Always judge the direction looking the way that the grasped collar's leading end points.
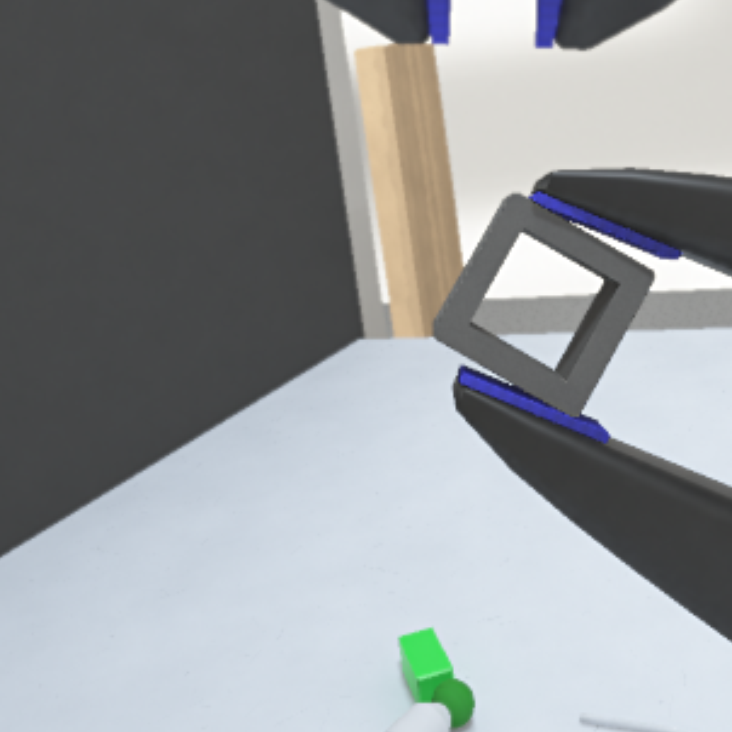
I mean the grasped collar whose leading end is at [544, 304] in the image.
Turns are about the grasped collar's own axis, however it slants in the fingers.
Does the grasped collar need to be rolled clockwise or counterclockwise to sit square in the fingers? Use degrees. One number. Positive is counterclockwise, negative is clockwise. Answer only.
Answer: -7

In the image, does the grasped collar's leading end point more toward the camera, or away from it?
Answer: toward
